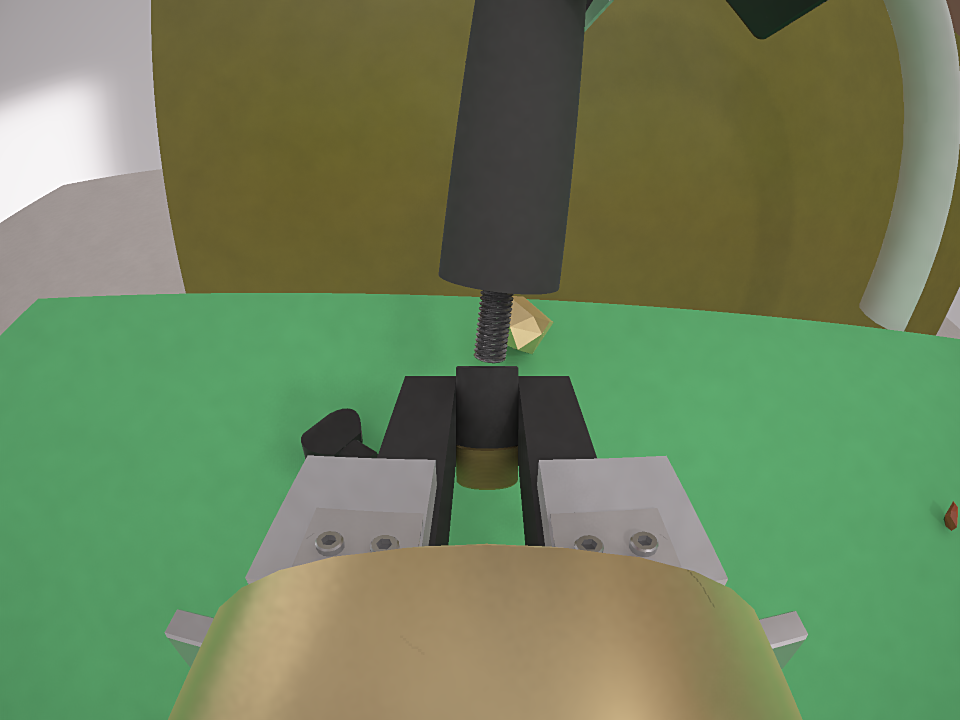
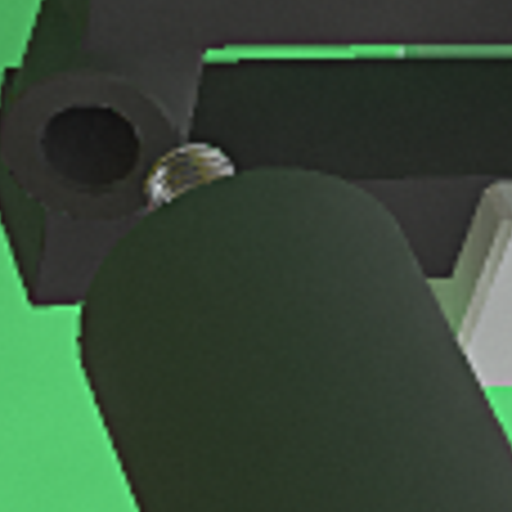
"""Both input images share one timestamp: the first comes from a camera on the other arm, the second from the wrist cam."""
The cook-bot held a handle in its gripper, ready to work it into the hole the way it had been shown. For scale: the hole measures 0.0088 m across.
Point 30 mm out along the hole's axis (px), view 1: x=487, y=252
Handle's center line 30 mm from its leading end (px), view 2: x=286, y=399

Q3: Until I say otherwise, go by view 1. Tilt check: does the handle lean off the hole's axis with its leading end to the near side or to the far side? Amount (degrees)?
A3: Far side, 20.5°

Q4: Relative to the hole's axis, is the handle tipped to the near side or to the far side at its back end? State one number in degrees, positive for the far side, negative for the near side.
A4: -20.5

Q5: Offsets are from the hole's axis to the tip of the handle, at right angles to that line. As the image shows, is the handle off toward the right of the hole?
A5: Yes

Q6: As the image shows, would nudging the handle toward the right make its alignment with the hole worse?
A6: Yes
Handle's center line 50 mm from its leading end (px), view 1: x=514, y=144
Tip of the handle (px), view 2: x=187, y=180
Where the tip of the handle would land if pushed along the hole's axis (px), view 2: x=190, y=166
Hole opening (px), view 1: x=487, y=366

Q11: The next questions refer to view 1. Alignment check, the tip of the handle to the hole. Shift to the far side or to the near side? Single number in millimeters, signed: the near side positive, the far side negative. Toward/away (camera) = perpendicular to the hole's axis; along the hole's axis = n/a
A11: -8.9

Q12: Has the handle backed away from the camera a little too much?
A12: No
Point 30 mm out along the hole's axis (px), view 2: x=30, y=383
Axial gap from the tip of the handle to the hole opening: 2.1 mm
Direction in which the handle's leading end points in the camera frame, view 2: [-0.38, -0.71, 0.60]

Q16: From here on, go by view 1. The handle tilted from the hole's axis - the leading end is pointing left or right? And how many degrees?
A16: Left, 6.4°
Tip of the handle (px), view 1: x=489, y=357
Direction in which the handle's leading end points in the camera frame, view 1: [-0.11, 0.93, 0.35]
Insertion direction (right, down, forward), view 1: [0.00, 1.00, 0.00]
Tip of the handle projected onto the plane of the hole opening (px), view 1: x=489, y=366
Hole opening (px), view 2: x=89, y=149

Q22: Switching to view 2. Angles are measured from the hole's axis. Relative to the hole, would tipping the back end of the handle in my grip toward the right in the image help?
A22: No

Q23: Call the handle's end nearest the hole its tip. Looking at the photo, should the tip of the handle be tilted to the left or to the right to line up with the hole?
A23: To the right.
